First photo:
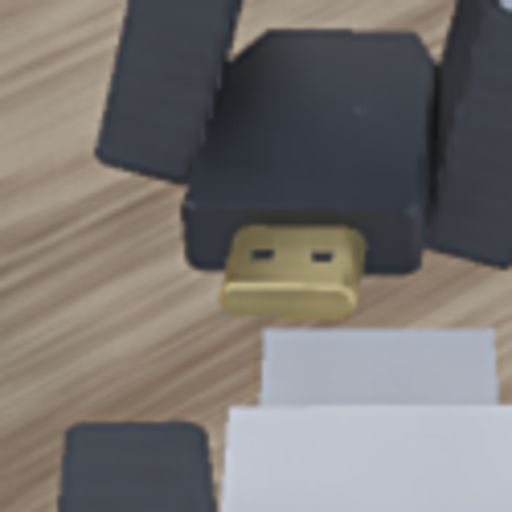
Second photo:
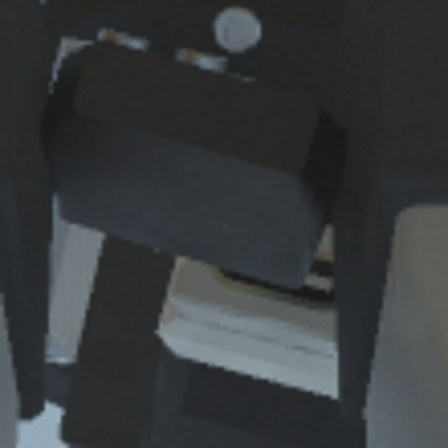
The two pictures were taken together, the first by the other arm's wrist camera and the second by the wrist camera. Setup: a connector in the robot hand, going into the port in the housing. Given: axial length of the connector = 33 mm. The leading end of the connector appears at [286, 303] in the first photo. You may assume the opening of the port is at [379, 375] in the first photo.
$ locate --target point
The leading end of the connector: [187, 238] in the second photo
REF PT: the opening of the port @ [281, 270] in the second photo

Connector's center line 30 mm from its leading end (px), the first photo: [337, 72]
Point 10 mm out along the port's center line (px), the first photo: [378, 274]
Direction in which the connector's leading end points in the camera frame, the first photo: [-0.10, 0.63, -0.77]
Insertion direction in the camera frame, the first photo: [-0.01, 0.67, -0.75]
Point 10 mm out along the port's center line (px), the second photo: [273, 245]
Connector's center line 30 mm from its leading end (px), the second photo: [195, 120]
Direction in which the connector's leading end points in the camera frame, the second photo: [0.04, 0.31, 0.95]
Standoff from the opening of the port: 6.6 mm
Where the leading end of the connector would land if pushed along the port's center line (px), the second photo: [197, 254]
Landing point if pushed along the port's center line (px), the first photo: [283, 370]

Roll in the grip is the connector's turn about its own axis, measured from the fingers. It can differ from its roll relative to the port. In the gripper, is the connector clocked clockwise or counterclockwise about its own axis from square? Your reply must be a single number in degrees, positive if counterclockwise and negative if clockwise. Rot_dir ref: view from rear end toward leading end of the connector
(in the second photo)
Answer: -16.1

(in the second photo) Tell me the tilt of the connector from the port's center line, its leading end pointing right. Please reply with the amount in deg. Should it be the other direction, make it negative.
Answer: -5.8

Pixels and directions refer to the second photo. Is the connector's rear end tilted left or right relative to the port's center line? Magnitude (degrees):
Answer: Right, 5.8 deg

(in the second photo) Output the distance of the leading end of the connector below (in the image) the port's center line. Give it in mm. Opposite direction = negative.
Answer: -1.1

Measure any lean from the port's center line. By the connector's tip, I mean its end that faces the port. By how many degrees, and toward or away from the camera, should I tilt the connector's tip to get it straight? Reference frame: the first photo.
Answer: 2.8 degrees, away from the camera.

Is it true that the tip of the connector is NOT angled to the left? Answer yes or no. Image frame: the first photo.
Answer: no

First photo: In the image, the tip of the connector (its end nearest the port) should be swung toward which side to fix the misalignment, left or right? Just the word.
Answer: right
